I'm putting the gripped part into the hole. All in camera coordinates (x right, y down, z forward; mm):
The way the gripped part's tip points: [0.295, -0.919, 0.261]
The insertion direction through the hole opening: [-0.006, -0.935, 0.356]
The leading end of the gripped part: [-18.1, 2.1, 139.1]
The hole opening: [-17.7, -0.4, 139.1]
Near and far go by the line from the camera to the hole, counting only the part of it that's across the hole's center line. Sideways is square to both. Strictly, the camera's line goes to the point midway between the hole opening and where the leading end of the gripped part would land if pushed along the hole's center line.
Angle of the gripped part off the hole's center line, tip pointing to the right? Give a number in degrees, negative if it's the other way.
+16.7
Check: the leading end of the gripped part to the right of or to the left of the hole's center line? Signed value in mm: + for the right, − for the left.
-0.3
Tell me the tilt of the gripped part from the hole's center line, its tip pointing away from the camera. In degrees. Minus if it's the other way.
-7.4
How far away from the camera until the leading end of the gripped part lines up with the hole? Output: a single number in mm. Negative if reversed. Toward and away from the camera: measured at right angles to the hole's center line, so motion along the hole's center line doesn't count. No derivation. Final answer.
-0.9
